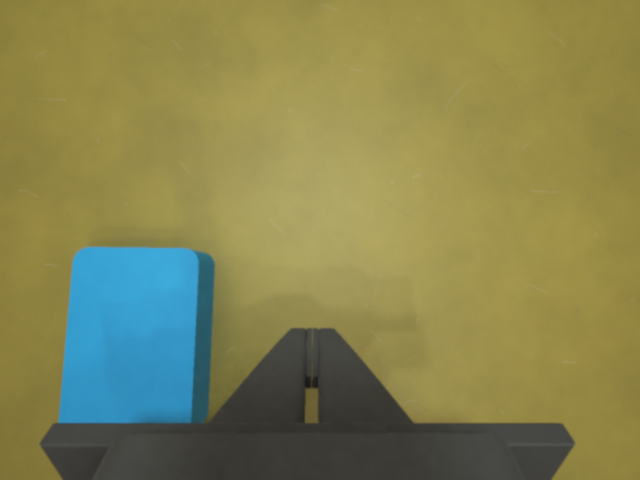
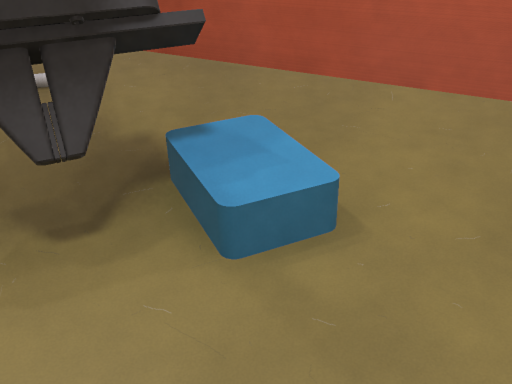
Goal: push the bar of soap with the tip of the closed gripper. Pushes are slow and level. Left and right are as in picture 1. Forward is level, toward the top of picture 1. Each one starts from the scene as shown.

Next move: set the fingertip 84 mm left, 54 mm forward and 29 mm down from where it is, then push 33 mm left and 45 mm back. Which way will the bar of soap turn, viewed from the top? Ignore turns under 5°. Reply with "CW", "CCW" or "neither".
CCW

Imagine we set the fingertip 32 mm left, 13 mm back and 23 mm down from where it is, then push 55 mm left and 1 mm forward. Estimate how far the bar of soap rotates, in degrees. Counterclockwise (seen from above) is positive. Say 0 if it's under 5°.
-40

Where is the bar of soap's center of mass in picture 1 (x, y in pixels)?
[144, 340]

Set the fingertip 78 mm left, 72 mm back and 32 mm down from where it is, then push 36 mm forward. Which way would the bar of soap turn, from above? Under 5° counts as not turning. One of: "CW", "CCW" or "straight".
straight

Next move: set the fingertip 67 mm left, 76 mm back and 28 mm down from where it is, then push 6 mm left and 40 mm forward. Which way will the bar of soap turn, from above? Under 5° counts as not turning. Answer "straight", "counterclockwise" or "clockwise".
straight

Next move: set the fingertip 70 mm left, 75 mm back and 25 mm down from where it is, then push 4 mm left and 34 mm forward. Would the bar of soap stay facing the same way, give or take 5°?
Yes

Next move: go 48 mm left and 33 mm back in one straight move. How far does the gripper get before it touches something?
All the way
